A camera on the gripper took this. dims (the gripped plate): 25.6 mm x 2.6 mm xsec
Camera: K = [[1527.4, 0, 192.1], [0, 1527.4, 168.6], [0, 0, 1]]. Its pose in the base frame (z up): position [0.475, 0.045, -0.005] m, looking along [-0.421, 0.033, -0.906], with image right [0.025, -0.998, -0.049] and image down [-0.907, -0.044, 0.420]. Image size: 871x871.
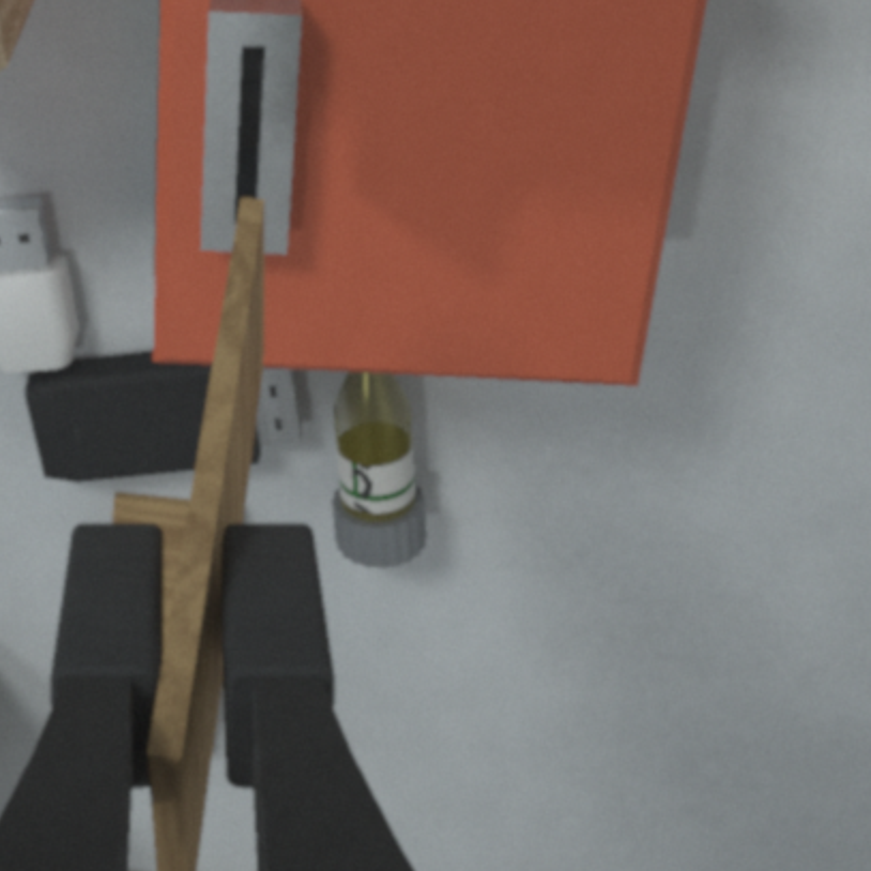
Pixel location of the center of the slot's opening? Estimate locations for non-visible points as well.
[249, 137]

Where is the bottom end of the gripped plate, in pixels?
[252, 284]

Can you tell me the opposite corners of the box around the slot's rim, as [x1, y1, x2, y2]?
[233, 45, 265, 224]

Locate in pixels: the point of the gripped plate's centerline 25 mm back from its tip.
[227, 455]

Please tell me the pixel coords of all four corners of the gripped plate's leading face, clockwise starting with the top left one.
[241, 196], [264, 198], [263, 365], [242, 363]

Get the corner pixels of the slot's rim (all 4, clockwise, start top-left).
[241, 45], [265, 46], [256, 224], [233, 223]

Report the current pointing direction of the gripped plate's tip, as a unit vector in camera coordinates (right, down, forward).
[0.13, -0.62, 0.77]

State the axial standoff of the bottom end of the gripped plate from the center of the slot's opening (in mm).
38.0

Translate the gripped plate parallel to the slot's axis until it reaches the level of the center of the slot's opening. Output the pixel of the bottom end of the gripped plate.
[256, 147]

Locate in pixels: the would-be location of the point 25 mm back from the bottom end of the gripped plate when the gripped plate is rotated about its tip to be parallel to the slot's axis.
[249, 409]

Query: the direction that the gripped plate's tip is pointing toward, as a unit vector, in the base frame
[0.24, -0.08, -0.97]

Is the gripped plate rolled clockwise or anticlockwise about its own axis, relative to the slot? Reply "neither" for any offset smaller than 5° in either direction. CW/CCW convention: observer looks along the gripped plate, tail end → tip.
neither

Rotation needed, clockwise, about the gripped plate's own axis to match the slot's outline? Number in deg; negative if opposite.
1.8

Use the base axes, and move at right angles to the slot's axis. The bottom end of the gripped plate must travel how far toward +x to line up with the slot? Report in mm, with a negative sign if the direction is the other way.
1.4

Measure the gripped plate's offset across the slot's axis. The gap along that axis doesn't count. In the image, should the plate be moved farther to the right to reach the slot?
No

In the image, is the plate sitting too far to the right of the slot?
Yes

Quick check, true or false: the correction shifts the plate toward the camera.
True

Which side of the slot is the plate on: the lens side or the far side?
the far side

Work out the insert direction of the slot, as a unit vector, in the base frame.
[0.00, 0.00, -1.00]

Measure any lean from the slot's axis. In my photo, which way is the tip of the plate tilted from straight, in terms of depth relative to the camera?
Toward the camera

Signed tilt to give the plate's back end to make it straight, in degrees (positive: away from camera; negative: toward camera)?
-14.1°
